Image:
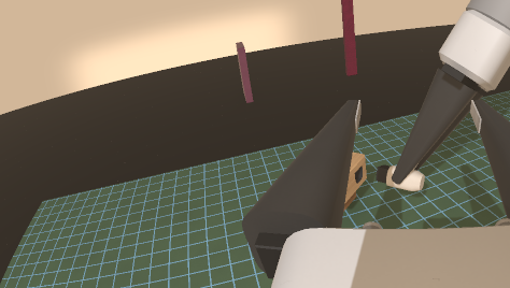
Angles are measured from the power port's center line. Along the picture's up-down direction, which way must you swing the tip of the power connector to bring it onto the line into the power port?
Downward
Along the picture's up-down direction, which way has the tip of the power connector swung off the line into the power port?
Upward
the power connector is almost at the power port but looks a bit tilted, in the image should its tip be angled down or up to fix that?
its tip should be angled down.
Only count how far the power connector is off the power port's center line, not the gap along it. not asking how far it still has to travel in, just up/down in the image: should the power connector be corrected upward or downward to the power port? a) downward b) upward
a
